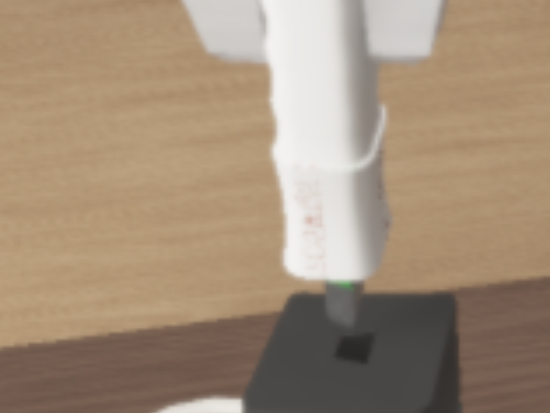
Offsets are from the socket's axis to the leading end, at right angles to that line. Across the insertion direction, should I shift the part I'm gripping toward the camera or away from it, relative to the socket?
I should shift it toward the camera.
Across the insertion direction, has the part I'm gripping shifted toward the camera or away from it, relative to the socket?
It has shifted away from the camera.
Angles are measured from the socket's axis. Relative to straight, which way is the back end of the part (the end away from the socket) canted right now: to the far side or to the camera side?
Camera side
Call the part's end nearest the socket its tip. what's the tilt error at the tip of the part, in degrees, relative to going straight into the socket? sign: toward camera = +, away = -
-13°
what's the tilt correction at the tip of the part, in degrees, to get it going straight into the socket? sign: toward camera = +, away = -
+13°
